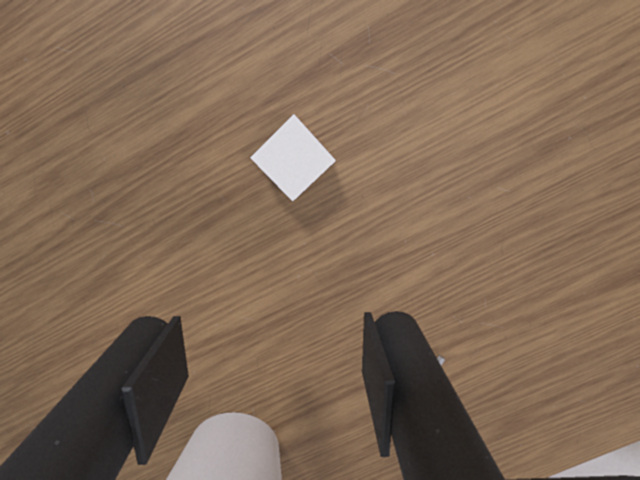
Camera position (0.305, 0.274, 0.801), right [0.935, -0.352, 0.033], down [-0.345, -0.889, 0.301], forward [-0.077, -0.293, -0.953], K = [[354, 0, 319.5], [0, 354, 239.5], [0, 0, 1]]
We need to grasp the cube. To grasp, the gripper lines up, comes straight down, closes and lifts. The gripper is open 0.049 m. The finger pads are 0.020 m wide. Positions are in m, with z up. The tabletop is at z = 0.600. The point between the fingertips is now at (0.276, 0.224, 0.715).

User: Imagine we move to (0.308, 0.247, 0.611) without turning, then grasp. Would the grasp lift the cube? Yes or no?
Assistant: No

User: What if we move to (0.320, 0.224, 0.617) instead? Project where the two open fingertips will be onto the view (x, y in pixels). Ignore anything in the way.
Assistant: (321, 211) and (413, 210)

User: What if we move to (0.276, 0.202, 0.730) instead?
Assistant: (206, 452) and (398, 446)

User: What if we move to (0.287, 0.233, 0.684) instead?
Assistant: (232, 263) and (372, 260)

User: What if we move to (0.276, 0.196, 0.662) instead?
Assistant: (255, 327) and (365, 325)

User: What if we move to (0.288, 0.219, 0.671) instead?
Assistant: (255, 280) and (378, 278)

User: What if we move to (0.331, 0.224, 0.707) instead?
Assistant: (368, 267) and (536, 264)

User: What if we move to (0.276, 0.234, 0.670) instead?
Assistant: (212, 258) and (337, 256)
